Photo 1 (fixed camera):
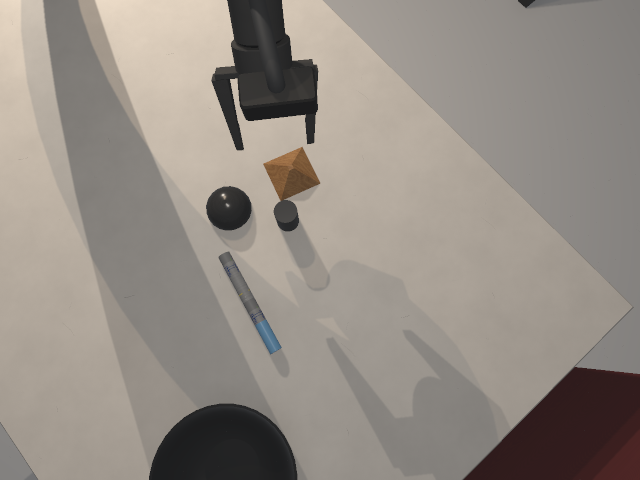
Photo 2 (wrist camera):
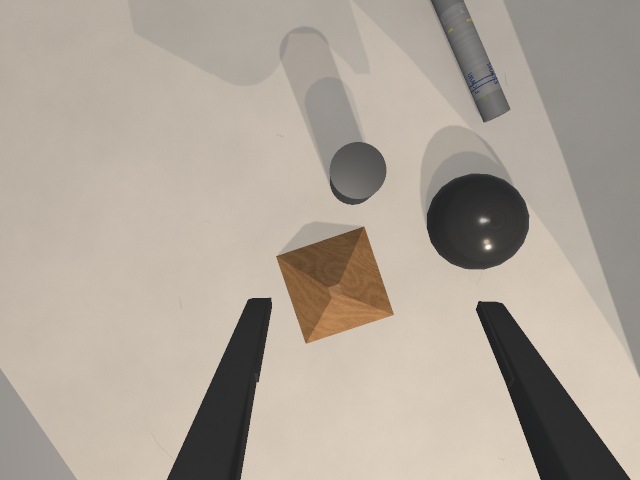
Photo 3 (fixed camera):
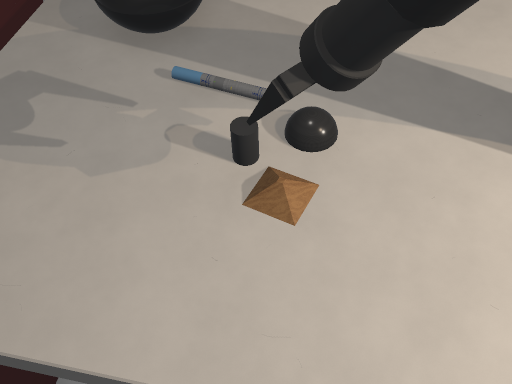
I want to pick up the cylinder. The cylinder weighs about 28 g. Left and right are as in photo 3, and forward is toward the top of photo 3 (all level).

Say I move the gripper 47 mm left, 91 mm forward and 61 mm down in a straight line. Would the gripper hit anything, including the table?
No
